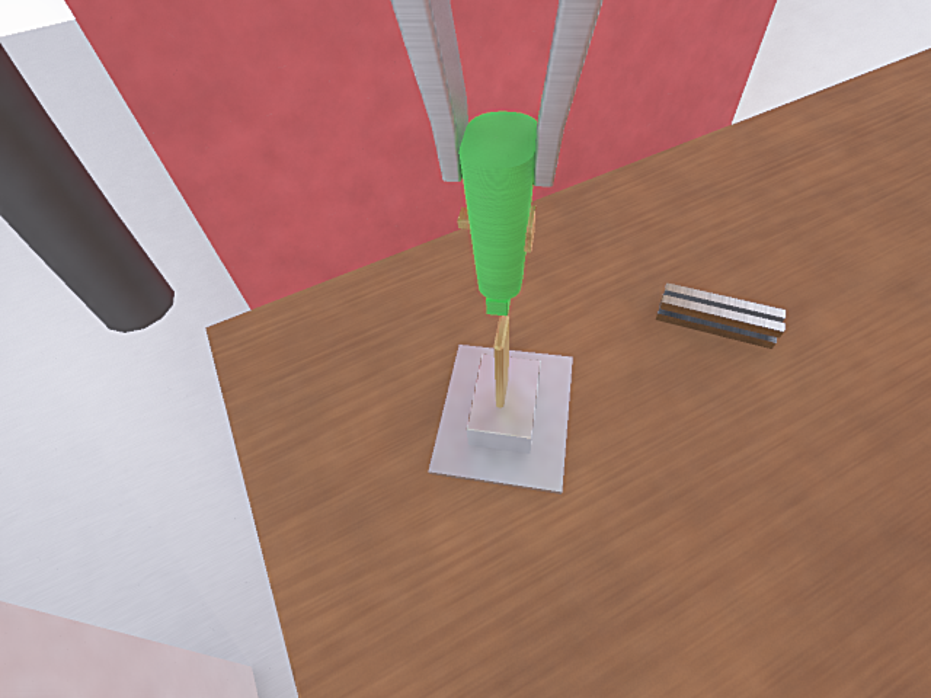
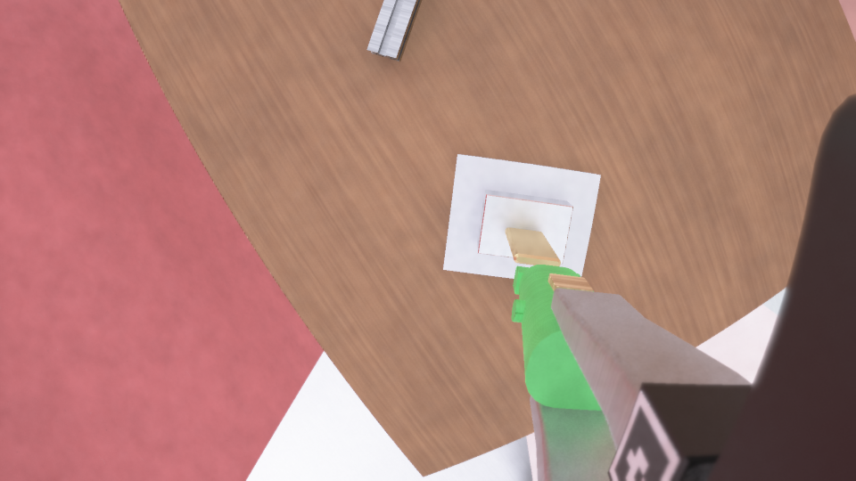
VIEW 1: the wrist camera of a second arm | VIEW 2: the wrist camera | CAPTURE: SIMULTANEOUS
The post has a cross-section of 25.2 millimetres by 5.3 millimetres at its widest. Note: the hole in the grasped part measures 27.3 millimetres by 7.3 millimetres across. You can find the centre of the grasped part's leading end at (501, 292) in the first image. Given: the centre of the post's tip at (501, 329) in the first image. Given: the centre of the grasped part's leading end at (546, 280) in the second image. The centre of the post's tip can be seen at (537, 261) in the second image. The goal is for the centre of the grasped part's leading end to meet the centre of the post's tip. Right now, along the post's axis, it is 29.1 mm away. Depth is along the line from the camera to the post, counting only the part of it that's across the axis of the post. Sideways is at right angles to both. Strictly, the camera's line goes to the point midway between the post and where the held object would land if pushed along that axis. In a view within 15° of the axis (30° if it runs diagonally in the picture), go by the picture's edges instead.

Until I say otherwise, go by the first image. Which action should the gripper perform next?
It's lined up and straight, so guide it straight on.

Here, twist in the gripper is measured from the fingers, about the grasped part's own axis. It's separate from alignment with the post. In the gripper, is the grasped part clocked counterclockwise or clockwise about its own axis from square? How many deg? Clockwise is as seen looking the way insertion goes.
0.5 degrees clockwise
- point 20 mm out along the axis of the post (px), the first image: (501, 305)
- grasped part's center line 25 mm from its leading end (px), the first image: (501, 254)
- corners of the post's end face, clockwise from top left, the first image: (502, 313), (506, 314), (501, 346), (496, 346)
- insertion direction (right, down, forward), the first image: [0.06, 0.60, 0.80]
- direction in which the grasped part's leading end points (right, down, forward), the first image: [0.06, 0.60, 0.80]
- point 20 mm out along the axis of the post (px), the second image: (543, 274)
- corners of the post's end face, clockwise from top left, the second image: (517, 256), (559, 261), (558, 266), (516, 261)
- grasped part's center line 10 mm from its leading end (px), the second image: (550, 287)
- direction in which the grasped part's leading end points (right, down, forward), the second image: [0.09, -0.25, 0.96]
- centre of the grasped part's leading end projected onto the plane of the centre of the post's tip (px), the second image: (537, 261)
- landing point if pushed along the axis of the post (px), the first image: (501, 329)
